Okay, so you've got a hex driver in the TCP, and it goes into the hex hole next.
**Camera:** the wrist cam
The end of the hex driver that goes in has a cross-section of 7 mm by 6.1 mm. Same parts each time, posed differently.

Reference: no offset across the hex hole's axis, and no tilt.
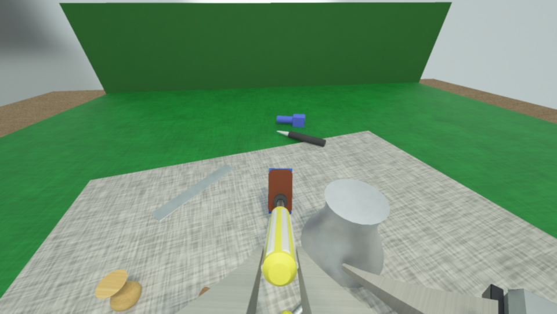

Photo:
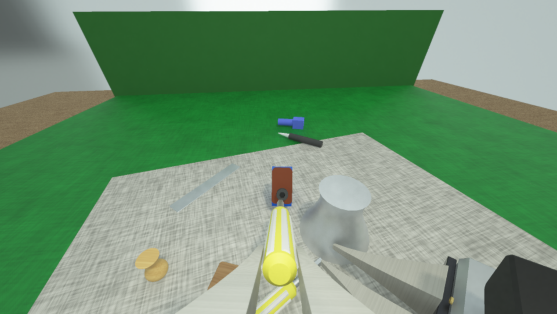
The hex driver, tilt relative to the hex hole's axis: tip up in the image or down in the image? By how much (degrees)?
0°
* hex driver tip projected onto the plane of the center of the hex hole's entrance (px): (280, 195)

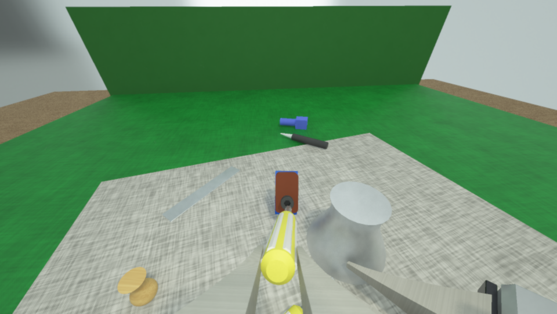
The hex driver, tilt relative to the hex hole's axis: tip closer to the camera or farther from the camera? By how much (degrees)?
4° farther
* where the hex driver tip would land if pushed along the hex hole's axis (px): (288, 205)

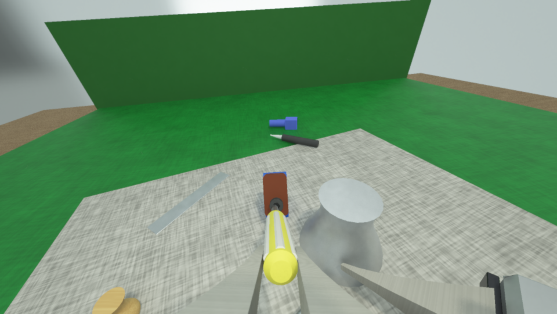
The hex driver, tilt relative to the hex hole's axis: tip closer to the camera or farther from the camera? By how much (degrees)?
3° farther
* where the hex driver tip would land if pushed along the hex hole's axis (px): (274, 207)

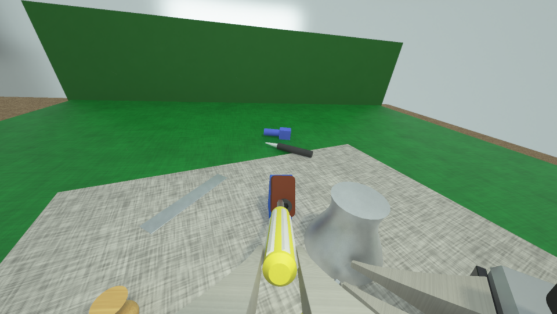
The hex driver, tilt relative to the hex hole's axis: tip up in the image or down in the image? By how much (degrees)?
5° up
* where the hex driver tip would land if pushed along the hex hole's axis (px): (279, 201)

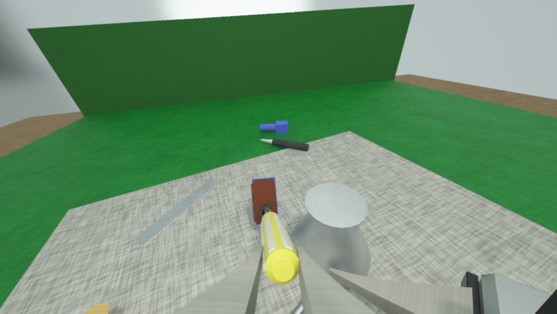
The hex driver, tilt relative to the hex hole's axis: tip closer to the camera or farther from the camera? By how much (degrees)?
4° farther
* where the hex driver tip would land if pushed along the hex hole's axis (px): (267, 209)

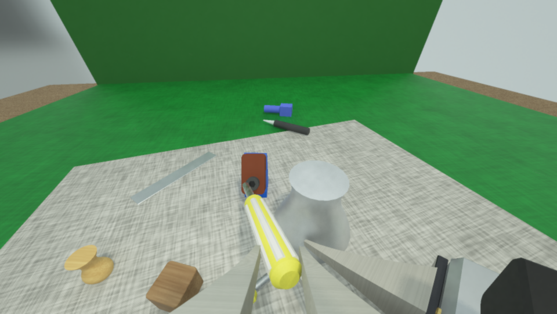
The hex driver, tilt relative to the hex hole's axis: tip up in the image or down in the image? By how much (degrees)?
10° up
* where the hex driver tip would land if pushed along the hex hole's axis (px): (247, 182)

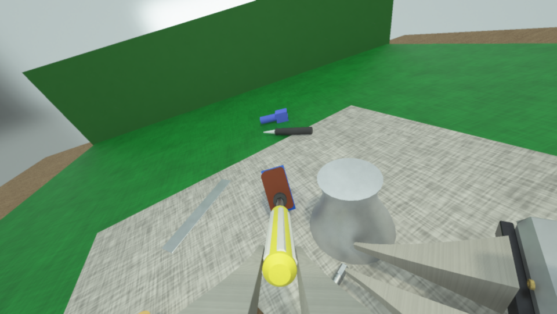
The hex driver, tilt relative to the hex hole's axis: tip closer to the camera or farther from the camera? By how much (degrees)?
0°
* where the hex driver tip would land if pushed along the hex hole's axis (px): (280, 201)
